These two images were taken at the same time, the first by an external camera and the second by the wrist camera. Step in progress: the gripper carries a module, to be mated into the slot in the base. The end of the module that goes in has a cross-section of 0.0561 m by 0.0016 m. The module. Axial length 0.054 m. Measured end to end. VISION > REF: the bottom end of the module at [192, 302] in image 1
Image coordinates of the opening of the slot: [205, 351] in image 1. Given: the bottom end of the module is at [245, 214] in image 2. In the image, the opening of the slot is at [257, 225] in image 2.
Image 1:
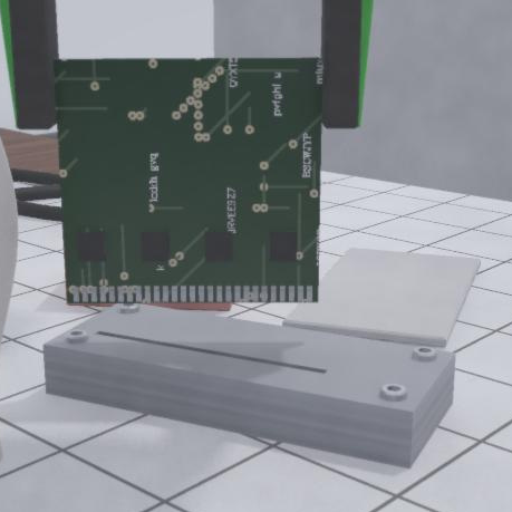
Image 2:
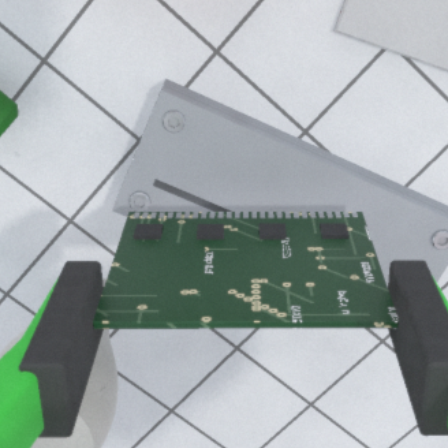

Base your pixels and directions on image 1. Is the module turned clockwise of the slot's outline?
No.
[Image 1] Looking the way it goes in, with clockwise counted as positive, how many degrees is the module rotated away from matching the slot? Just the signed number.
-25
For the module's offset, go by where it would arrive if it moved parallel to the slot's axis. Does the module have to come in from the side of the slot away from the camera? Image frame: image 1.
Yes
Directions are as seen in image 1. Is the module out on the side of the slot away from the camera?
Yes
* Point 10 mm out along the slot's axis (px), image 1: [204, 308]
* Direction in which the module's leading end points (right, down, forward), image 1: [0.01, 0.96, 0.29]
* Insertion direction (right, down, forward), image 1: [0.01, 0.96, 0.29]
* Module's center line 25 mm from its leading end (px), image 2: [245, 258]
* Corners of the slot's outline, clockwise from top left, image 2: [157, 179], [355, 263], [351, 269], [154, 186]
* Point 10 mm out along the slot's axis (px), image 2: [257, 241]
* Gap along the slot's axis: 9.0 mm
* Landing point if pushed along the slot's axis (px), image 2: [245, 200]
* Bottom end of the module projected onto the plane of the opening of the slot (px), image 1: [193, 340]
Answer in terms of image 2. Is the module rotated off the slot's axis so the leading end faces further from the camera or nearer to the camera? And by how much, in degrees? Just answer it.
0 degrees
